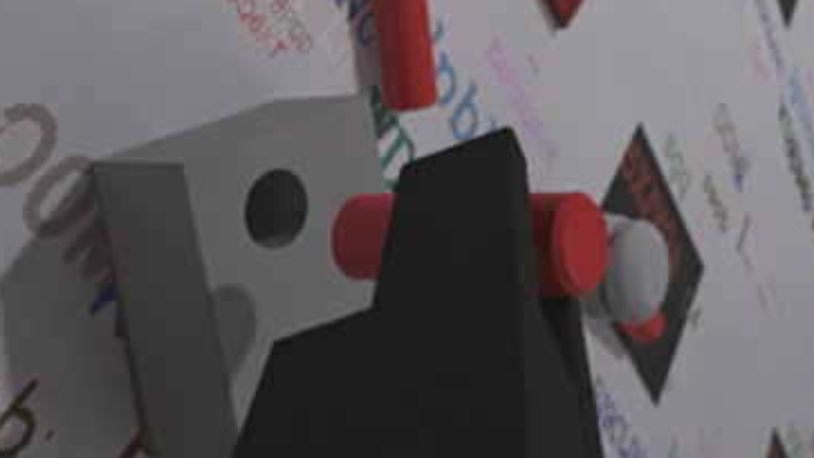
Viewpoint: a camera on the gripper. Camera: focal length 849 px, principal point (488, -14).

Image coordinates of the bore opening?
(277, 208)
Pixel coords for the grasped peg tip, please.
(358, 236)
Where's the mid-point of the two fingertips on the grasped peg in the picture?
(488, 222)
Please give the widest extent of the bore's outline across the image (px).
82
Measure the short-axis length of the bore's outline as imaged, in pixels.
62
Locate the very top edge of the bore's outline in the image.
(283, 168)
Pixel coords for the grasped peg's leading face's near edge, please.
(332, 234)
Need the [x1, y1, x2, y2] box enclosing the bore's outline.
[244, 168, 307, 249]
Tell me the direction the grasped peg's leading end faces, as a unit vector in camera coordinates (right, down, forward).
[-0.78, 0.16, 0.61]
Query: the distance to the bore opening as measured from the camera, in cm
19.5 cm
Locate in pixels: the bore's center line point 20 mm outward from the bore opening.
(340, 213)
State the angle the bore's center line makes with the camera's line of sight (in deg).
38
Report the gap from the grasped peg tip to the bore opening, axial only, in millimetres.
25
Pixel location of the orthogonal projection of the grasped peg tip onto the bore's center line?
(357, 214)
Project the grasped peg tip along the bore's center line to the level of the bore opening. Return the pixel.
(277, 228)
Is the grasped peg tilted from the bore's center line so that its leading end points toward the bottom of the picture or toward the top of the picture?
down
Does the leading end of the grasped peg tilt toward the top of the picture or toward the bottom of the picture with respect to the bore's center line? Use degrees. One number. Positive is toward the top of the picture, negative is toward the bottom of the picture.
-2
